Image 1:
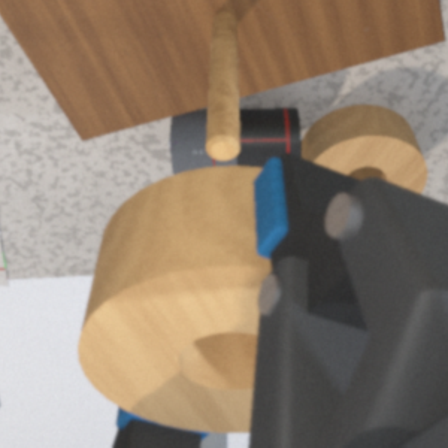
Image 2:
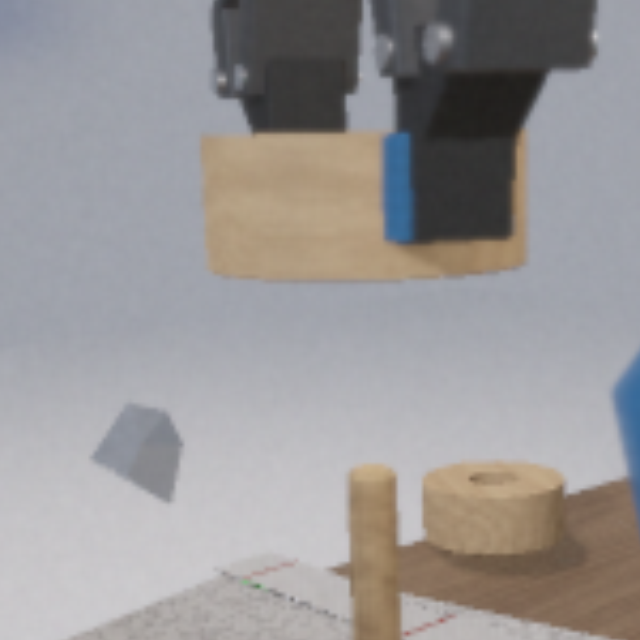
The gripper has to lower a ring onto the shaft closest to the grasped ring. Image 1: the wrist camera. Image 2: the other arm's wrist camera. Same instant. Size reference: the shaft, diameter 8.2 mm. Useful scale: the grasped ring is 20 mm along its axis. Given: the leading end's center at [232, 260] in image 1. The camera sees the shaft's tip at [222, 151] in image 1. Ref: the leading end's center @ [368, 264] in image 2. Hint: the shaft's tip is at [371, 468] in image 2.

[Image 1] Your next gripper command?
It's lined up and straight, so push it straight on.
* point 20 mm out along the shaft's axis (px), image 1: [222, 214]
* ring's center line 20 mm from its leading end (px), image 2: [364, 133]
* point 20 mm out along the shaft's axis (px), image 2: [368, 346]
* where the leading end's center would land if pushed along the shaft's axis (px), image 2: [374, 473]
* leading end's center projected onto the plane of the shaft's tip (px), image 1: [231, 143]
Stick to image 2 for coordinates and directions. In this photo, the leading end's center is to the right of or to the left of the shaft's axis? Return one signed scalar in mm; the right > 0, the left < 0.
0.4
